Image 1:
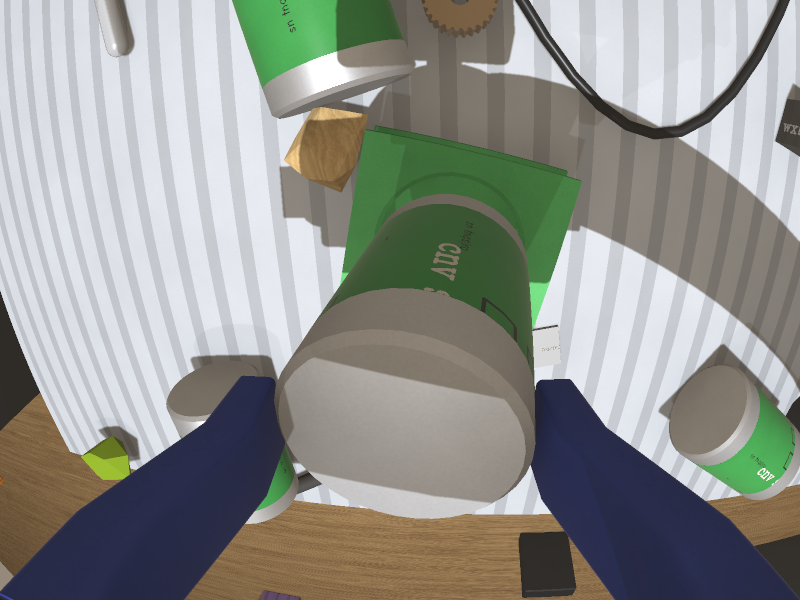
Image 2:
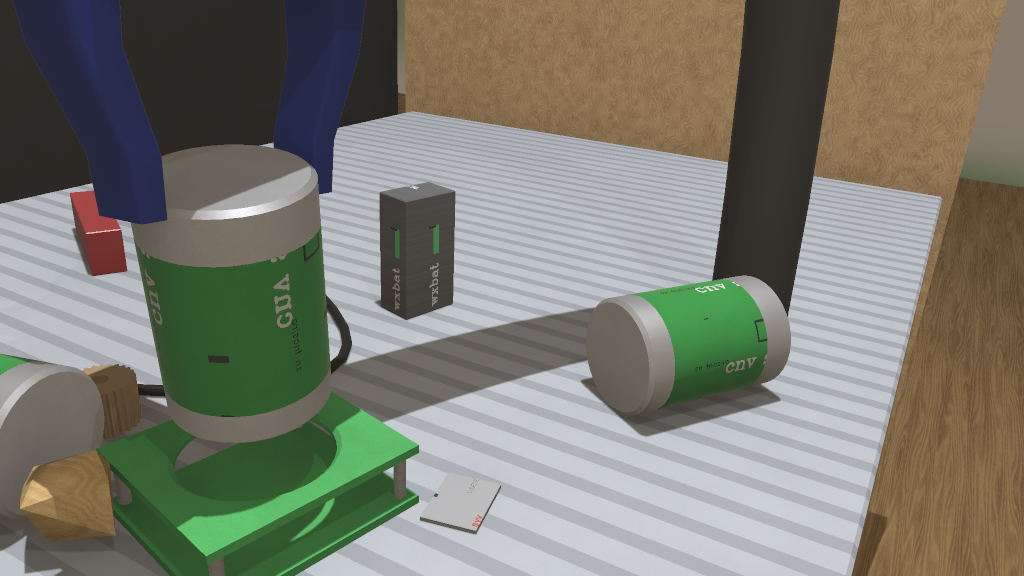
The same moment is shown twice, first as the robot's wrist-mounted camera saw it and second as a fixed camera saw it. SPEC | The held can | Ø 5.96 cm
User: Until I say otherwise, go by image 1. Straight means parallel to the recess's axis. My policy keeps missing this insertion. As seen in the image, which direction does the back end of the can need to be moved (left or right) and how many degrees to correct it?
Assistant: Right, 6 degrees

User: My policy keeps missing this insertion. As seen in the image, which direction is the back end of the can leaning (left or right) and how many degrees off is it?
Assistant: Left, 6 degrees

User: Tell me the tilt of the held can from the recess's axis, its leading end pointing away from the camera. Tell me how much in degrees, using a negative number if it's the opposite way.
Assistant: -4

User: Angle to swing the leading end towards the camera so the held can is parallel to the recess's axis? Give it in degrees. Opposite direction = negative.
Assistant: -4
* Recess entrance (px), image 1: (449, 247)
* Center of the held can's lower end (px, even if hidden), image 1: (448, 268)
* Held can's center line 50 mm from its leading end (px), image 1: (427, 344)
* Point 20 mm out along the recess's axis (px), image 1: (448, 264)
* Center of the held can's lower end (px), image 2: (252, 394)
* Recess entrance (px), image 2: (257, 448)
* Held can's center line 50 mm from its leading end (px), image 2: (237, 281)
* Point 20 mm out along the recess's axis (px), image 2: (253, 404)
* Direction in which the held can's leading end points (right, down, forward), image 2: [-0.06, 0.86, 0.50]
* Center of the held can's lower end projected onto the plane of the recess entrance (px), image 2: (257, 448)
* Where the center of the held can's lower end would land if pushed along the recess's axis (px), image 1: (449, 247)
